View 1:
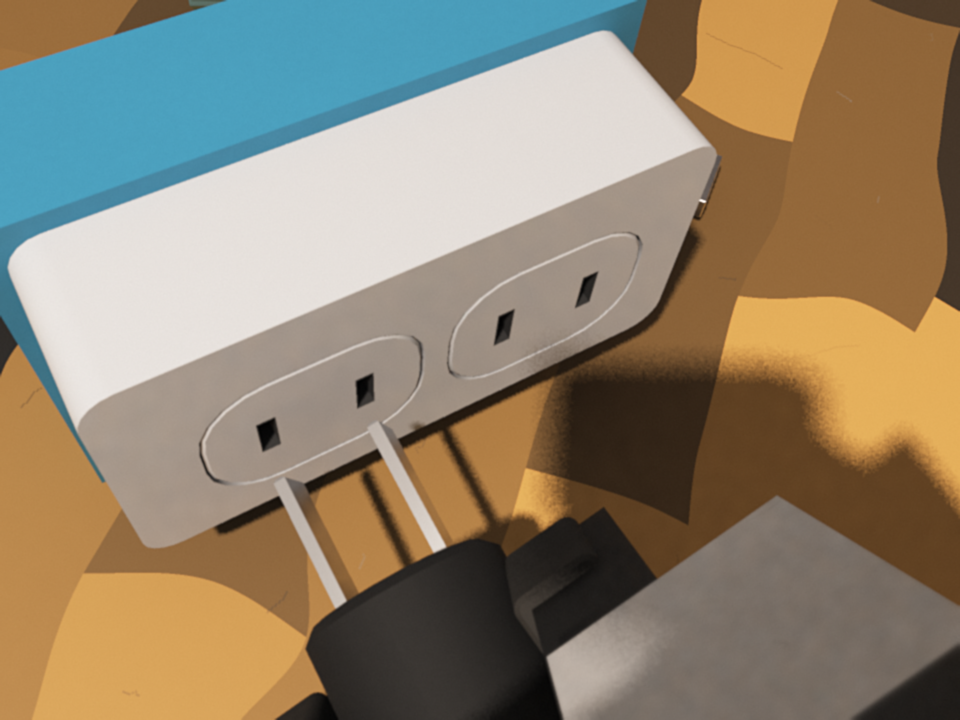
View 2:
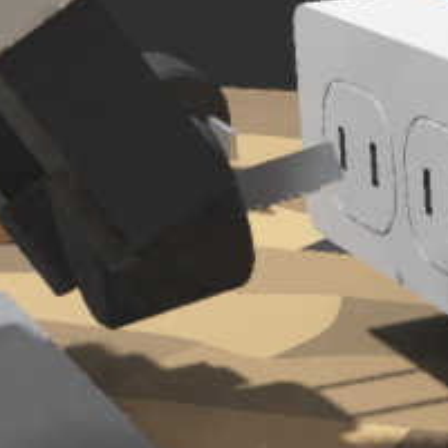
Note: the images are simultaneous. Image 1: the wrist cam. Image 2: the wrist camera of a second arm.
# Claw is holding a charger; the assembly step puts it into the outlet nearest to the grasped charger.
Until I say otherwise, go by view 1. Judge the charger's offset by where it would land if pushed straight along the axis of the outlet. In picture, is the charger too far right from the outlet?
No

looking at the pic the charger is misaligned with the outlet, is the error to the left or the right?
to the left

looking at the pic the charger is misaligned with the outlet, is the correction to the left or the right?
to the right

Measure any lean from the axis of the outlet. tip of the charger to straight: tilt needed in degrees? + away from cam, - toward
+8°

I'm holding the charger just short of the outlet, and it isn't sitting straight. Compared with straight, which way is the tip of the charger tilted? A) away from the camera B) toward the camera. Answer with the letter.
B

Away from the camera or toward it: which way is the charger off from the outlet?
away
